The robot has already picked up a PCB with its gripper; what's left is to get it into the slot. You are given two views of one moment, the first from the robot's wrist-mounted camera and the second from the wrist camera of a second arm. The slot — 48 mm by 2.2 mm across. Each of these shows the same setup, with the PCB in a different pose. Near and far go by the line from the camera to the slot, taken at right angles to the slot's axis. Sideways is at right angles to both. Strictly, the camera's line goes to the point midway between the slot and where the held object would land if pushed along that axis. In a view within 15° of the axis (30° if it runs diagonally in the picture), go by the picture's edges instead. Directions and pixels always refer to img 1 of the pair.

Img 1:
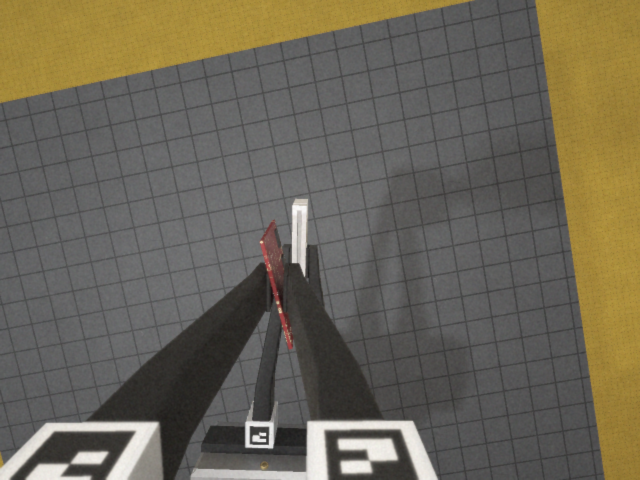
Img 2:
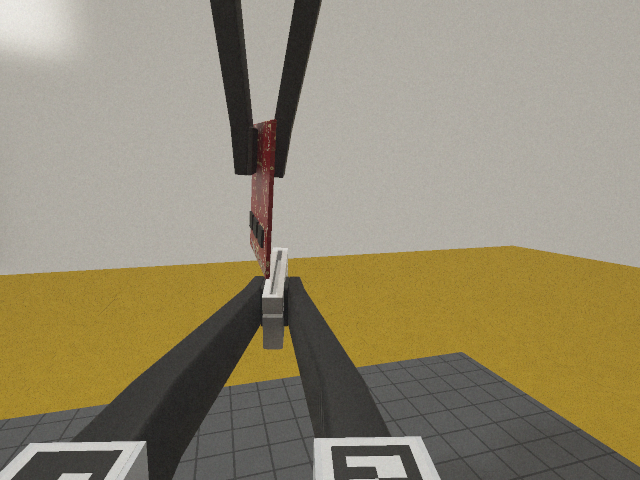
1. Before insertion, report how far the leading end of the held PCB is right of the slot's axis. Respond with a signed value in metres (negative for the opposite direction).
-0.0066

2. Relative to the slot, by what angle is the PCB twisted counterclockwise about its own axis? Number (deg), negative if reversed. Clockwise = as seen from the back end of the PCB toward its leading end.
14.5

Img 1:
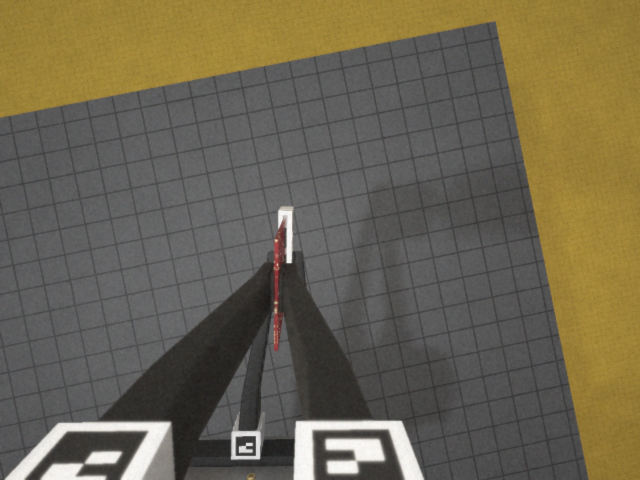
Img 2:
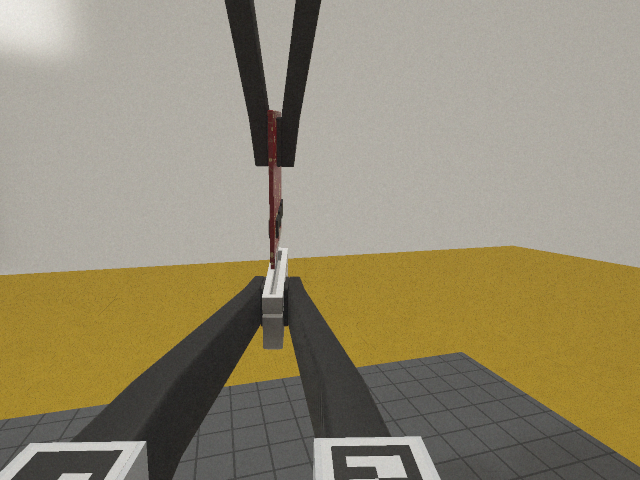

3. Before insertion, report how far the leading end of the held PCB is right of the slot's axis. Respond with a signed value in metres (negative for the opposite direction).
0.0000

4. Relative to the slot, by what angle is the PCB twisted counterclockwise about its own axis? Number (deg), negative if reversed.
0.0

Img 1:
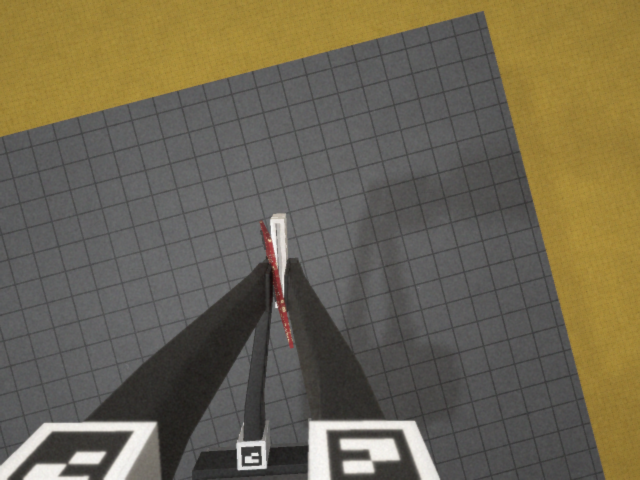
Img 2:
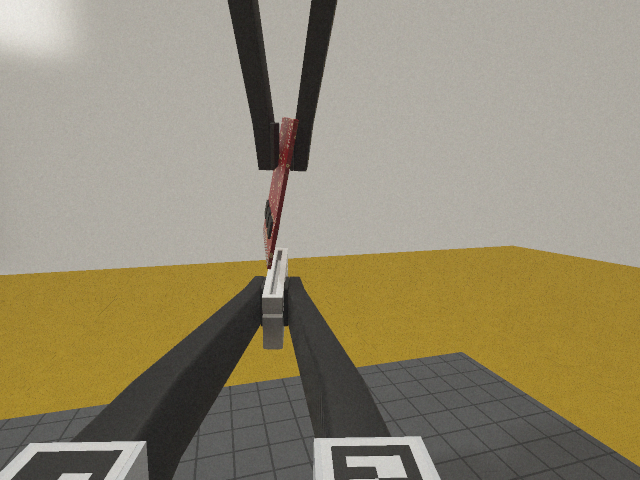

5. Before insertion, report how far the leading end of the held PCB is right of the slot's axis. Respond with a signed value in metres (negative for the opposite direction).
-0.0060

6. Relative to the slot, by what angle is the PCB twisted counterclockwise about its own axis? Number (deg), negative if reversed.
7.8

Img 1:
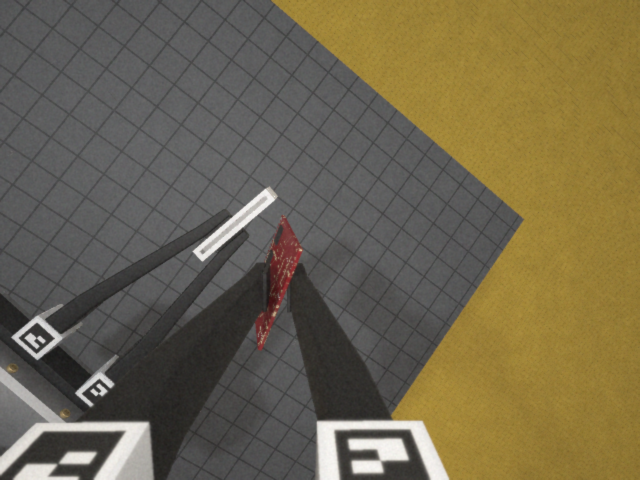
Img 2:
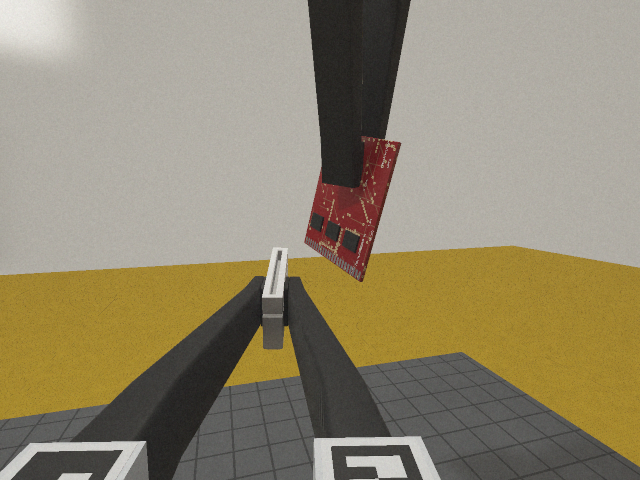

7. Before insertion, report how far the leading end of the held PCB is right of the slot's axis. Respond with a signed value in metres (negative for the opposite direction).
0.0186

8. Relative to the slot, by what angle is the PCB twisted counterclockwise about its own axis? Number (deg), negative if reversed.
28.3

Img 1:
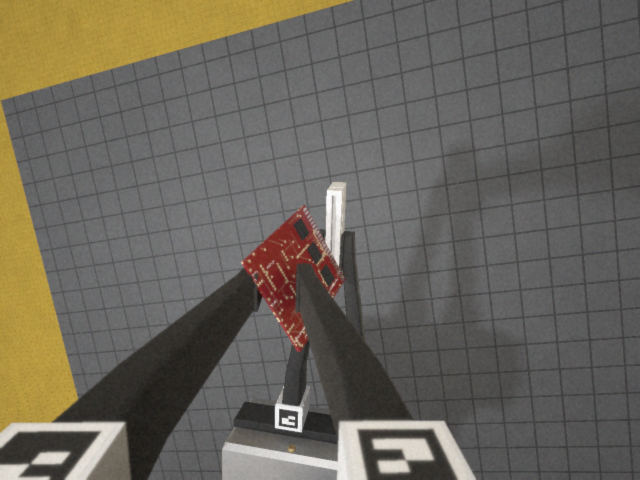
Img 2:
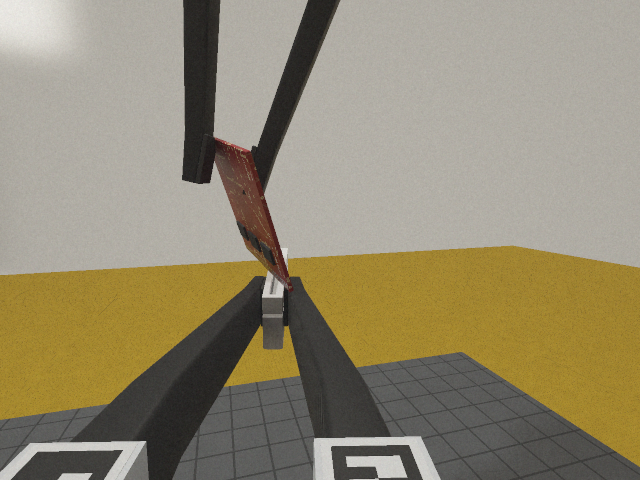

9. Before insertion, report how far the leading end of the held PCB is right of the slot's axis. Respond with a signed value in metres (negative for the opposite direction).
-0.0031

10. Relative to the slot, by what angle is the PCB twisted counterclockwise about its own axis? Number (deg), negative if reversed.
28.1

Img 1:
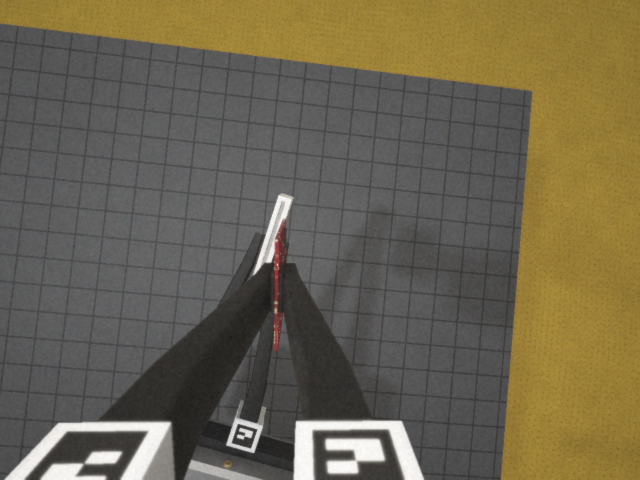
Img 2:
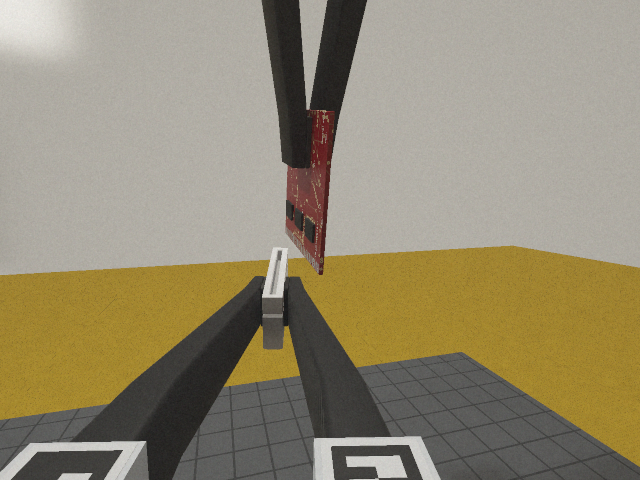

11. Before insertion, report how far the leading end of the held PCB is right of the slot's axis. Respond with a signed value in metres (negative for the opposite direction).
0.0083

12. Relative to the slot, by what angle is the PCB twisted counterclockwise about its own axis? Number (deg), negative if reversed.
17.3
